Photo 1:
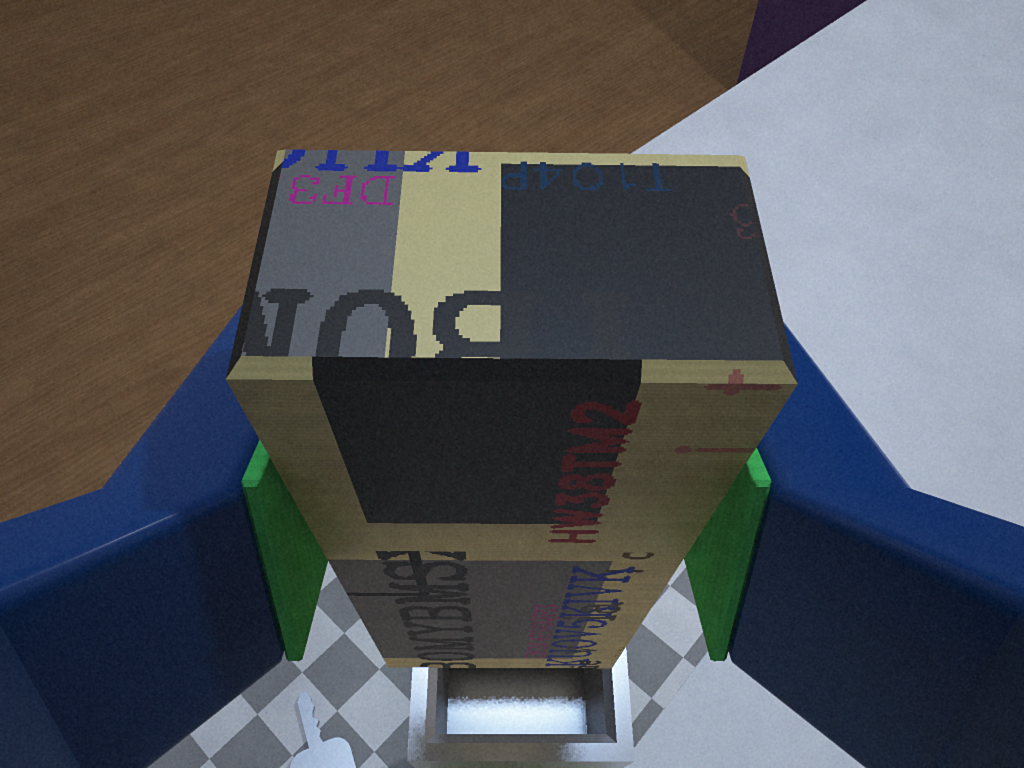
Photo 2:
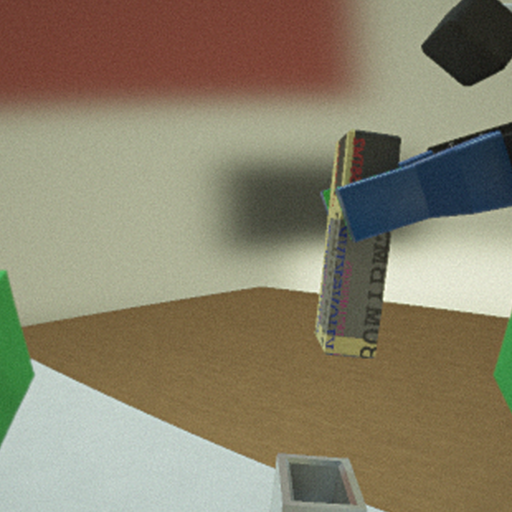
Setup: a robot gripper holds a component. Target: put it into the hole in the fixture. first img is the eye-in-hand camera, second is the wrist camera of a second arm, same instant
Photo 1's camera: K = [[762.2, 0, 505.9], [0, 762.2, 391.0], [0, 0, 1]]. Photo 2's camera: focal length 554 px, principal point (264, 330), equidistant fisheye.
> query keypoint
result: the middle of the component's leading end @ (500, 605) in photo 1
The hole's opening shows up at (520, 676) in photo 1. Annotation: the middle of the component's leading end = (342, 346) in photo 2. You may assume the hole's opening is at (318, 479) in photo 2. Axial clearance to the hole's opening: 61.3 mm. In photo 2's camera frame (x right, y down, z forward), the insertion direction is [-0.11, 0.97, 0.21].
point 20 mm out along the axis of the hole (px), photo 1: (522, 658)

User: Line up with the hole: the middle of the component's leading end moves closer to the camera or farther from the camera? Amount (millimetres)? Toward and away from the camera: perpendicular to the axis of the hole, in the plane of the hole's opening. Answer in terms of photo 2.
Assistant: farther, 4.3 mm

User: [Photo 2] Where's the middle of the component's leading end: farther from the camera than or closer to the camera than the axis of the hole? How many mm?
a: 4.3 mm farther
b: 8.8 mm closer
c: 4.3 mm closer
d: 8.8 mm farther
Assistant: c

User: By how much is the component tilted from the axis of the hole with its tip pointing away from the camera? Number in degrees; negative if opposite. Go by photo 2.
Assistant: 0

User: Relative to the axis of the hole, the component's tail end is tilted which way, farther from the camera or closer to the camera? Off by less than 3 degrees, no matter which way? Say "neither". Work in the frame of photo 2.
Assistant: neither
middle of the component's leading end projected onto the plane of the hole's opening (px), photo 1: (500, 677)
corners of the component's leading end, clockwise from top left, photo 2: (317, 336), (356, 340), (371, 358), (326, 354)
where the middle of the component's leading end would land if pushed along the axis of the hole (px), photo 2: (320, 484)
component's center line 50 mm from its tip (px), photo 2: (358, 220)
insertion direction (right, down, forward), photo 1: [-0.01, 0.51, 0.86]

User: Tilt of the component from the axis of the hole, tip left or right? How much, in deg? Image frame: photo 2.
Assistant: right, 1 degree

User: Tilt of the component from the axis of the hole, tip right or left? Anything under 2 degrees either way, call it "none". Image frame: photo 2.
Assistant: none
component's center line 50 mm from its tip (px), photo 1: (505, 466)

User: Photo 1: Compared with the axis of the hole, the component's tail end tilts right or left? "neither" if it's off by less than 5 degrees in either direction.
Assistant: neither

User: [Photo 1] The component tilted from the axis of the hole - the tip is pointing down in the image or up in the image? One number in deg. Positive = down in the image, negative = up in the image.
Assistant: 1

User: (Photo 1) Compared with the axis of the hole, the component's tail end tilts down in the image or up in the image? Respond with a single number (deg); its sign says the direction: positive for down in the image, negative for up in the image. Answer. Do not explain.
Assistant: -1
